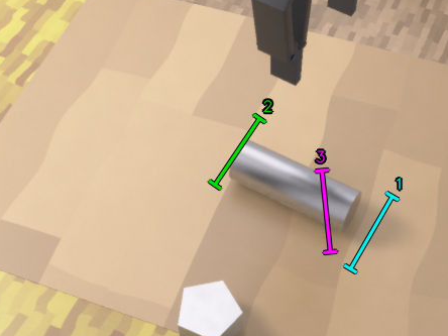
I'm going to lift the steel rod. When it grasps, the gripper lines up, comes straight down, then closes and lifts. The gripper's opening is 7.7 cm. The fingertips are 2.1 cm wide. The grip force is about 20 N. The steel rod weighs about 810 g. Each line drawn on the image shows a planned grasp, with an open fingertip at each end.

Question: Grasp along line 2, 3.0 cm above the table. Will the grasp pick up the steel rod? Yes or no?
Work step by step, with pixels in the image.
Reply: Open fingertips: (214, 184) and (259, 118)
Way in: clear.
The fingers overlap it by 0.5 cm from their tips.
They meet a corner or a slope.
That's too steep for friction to hold.
Answer: No
